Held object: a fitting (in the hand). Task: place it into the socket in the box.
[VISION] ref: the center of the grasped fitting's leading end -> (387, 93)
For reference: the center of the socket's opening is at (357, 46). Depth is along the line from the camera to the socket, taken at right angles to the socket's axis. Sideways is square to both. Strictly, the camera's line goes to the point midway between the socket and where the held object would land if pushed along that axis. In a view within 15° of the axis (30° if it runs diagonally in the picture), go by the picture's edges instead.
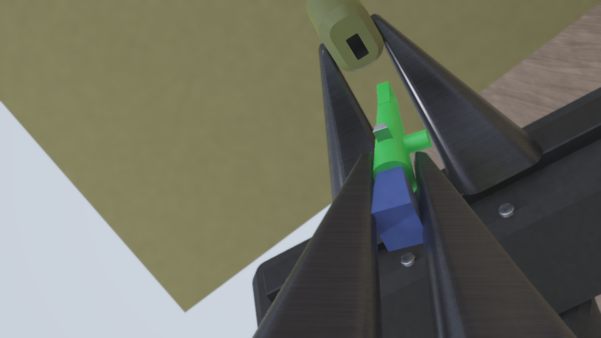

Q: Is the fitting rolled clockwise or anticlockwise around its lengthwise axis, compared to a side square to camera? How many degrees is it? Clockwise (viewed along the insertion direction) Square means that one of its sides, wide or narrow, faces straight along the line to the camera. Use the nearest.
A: 16° anticlockwise
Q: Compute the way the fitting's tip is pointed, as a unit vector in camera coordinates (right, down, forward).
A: [0.04, -0.69, 0.72]
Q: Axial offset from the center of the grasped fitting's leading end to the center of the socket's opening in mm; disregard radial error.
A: 18.2 mm
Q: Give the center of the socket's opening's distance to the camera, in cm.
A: 17.5 cm
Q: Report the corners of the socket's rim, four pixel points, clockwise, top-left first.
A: (345, 40), (357, 32), (369, 53), (357, 60)
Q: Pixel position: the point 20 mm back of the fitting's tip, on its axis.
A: (392, 147)
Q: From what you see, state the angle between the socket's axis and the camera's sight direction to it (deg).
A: 35
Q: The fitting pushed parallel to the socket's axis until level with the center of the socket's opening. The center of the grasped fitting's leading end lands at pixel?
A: (365, 55)
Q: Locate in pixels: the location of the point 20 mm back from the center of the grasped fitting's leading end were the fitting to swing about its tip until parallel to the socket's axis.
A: (416, 142)
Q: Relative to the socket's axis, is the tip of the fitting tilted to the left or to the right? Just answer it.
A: right
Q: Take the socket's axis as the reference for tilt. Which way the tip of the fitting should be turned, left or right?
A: It should be turned to the left.
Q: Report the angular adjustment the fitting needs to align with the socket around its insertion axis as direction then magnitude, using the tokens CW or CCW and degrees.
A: CCW 5
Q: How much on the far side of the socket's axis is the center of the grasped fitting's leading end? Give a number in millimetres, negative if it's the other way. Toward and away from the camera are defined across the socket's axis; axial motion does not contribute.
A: 3.7
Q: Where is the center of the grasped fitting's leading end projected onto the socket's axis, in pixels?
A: (379, 84)
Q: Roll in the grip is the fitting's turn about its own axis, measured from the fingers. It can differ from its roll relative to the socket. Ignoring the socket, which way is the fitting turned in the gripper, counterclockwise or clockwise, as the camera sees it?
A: It's turned counterclockwise in the gripper.
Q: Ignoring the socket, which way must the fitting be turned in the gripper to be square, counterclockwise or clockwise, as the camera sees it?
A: It must be turned clockwise in the gripper.
